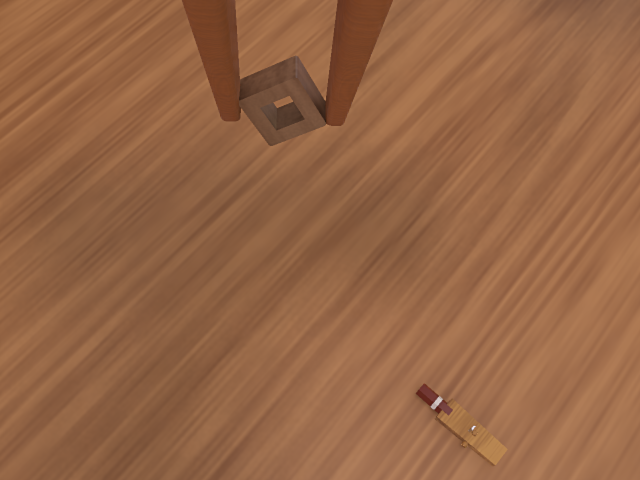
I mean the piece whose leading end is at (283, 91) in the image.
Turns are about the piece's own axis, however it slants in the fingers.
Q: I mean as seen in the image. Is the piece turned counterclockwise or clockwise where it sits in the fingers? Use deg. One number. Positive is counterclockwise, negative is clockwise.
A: 30
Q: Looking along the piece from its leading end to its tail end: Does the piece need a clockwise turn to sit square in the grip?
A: No
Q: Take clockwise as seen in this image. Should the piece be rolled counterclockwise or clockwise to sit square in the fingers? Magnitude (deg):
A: 30 degrees clockwise
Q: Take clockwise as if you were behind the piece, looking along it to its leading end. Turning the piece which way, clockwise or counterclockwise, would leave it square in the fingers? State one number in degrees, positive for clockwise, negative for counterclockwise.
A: 30
